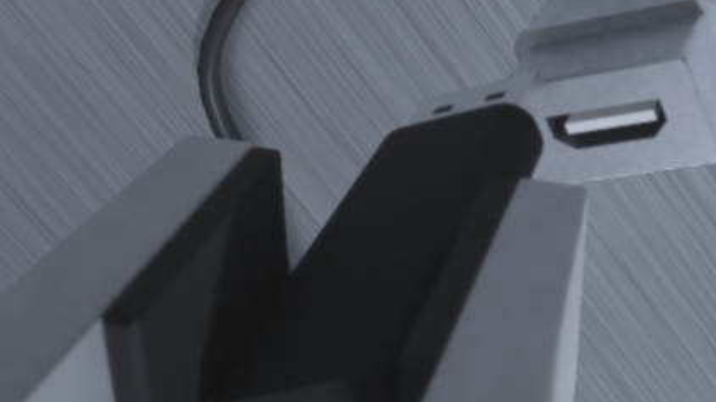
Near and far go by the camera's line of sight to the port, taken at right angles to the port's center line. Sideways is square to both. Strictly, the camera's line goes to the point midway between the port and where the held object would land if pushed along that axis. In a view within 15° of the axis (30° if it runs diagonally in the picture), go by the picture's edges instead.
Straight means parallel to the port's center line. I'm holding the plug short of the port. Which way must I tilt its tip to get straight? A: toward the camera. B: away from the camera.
A
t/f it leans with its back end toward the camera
true
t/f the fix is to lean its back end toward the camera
false
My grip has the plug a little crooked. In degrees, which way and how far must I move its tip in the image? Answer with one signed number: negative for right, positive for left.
-5.2°
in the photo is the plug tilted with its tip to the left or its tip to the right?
left
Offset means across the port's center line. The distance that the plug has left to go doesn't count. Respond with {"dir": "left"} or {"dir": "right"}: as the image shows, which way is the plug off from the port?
{"dir": "left"}
